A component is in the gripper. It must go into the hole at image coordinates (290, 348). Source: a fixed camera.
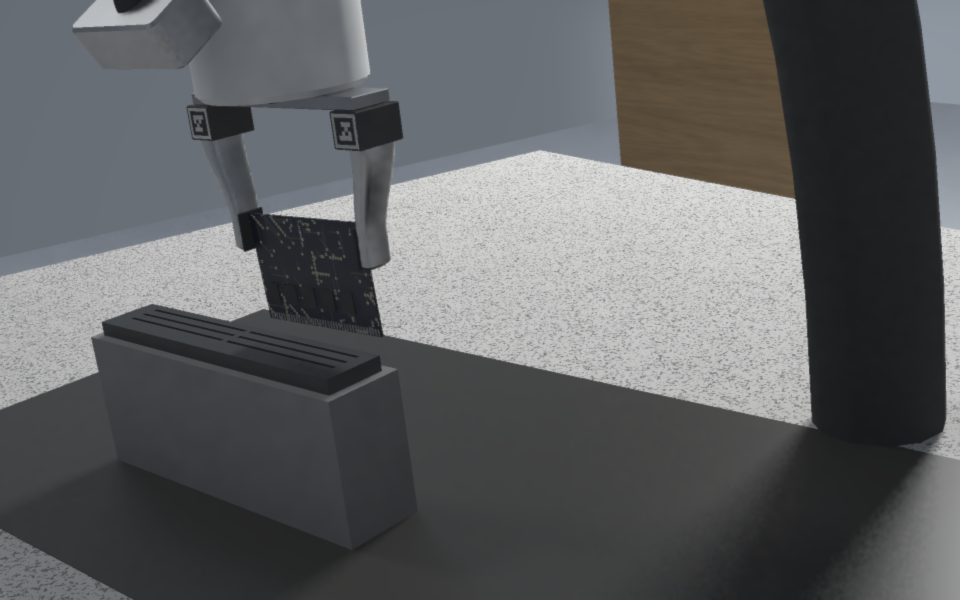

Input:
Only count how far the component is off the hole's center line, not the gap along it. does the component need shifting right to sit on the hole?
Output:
no

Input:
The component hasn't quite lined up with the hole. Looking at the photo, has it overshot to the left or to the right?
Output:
It has overshot to the right.

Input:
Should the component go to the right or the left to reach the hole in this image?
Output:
The left

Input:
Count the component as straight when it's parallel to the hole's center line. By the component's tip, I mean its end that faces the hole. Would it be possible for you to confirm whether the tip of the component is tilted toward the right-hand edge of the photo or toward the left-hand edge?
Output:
It is tilted toward the right-hand edge.

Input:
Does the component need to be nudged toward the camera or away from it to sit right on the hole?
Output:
Away from it

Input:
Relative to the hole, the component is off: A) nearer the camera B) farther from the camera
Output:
A
